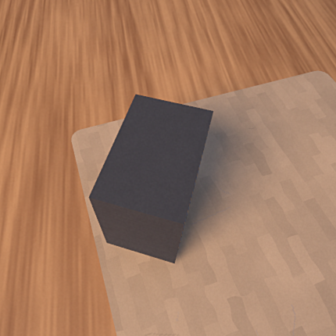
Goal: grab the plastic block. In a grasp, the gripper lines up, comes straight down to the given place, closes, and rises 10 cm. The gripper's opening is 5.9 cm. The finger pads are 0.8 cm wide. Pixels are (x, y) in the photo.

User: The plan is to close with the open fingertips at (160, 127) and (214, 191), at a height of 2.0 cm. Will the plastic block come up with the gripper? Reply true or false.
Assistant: false
